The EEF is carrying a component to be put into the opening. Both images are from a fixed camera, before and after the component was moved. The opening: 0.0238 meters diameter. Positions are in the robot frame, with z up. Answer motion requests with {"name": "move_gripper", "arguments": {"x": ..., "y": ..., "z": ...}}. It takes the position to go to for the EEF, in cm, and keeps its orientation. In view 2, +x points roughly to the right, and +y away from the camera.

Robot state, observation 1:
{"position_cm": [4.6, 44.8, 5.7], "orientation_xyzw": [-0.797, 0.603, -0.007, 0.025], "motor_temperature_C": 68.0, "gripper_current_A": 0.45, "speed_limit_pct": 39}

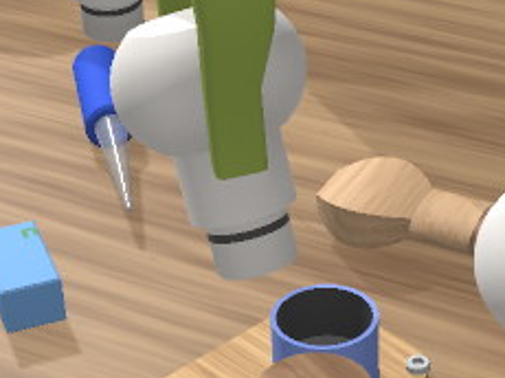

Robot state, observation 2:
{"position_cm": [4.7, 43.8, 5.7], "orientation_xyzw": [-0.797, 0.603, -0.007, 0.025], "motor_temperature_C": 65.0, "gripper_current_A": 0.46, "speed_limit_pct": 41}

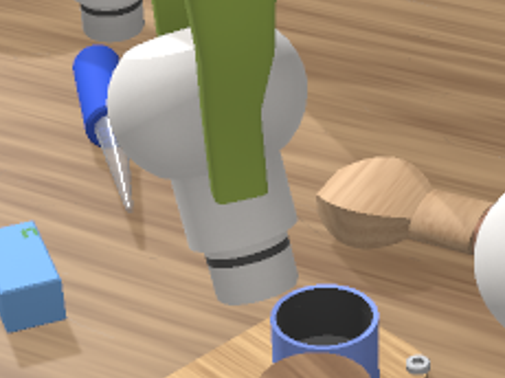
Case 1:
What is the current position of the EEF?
[4.7, 43.8, 5.7]
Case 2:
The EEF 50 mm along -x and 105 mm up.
{"name": "move_gripper", "arguments": {"x": -0.3, "y": 43.8, "z": 16.2}}
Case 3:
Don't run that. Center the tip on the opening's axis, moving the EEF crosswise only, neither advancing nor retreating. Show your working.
Now at [4.7, 43.8, 5.7]
Move by [1.6, -0.6, 0.0]
x: 4.7 + 1.6 = 6.3
y: 43.8 - 0.6 = 43.2
z: 5.7 + 0.0 = 5.7
=> {"name": "move_gripper", "arguments": {"x": 6.3, "y": 43.2, "z": 5.7}}
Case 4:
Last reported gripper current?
0.46 A
